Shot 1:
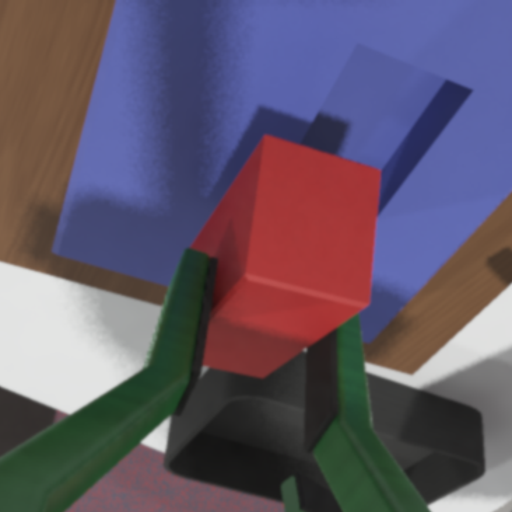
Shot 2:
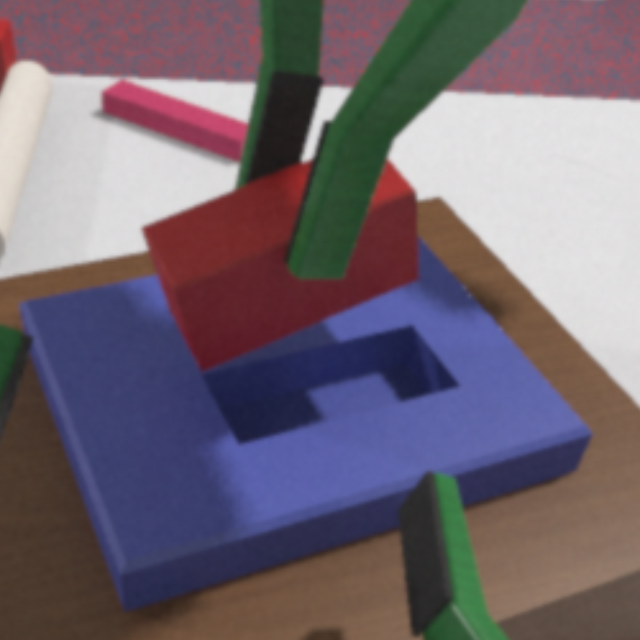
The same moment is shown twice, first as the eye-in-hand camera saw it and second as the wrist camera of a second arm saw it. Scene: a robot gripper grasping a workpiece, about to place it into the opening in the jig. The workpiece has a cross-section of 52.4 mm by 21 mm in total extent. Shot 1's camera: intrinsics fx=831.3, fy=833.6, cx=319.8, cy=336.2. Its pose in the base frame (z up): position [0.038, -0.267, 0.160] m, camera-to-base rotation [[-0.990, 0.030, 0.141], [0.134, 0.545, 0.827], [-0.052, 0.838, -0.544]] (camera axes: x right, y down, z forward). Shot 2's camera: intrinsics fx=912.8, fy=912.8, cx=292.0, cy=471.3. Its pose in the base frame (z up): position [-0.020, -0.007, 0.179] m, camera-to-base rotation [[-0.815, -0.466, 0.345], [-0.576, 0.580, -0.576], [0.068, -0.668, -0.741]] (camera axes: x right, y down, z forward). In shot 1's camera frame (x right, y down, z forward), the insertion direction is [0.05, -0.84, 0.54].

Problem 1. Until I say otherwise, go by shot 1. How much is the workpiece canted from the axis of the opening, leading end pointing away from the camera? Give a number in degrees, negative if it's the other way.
-14

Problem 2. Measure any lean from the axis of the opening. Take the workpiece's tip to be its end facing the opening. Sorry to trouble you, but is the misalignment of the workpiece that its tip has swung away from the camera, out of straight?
No

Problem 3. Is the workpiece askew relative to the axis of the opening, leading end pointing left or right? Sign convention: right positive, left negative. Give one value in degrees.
2

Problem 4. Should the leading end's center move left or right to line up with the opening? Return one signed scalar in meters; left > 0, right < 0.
-0.0149

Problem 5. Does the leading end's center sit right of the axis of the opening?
no

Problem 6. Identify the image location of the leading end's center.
[272, 212]

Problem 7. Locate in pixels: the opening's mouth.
[351, 166]

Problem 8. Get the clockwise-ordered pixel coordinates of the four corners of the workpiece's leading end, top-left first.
[267, 134], [376, 167], [276, 268], [191, 247]

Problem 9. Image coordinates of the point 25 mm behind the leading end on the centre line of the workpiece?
[257, 333]

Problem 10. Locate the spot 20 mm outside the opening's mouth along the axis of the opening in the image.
[348, 242]

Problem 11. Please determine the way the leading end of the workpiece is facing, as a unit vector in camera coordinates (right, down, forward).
[0.10, -0.94, 0.32]

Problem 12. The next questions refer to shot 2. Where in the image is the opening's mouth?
[332, 380]

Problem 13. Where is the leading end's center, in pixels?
[293, 297]

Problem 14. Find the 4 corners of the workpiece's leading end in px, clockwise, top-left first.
[173, 313], [375, 229], [415, 281], [203, 371]

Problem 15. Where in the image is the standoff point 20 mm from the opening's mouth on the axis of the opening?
[341, 310]

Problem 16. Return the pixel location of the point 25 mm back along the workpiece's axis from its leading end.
[276, 210]

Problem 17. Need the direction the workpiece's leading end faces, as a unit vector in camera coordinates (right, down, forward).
[0.13, 0.55, 0.83]

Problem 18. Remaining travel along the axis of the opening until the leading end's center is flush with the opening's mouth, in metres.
0.0144 m

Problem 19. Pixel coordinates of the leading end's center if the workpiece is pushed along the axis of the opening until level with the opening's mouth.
[289, 346]

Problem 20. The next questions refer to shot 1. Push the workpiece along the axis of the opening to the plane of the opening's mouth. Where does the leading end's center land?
[278, 158]

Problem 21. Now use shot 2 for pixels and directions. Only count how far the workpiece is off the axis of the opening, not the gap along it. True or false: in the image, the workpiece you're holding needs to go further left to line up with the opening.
False
